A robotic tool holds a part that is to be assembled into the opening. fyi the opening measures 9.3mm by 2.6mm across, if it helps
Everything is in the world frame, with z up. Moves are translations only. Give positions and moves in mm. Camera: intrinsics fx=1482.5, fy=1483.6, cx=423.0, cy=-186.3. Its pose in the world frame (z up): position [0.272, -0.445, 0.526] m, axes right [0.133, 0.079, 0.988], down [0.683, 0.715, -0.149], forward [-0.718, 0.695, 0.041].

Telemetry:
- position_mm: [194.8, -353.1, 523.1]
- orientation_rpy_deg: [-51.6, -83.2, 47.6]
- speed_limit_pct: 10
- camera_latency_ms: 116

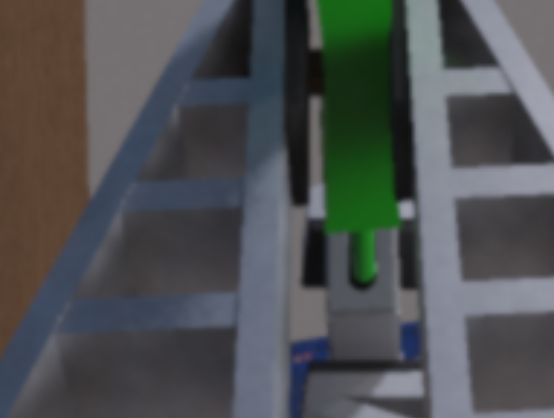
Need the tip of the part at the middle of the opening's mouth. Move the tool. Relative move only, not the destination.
[-2.9, 5.7, -0.4]
